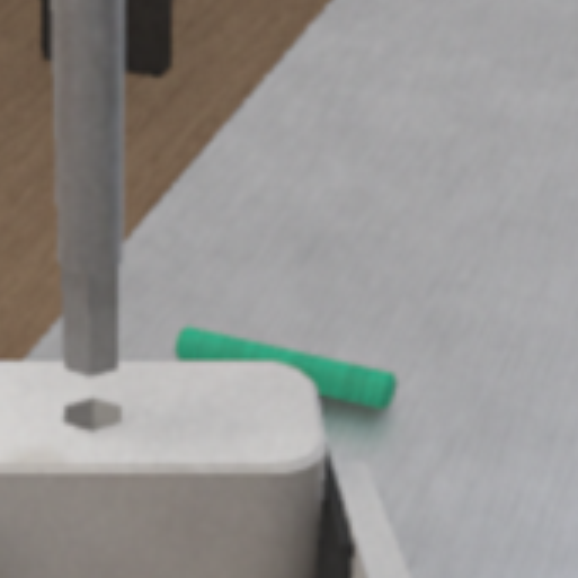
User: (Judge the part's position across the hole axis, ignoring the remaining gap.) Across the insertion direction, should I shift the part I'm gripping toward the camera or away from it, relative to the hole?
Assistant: I should shift it away from the camera.
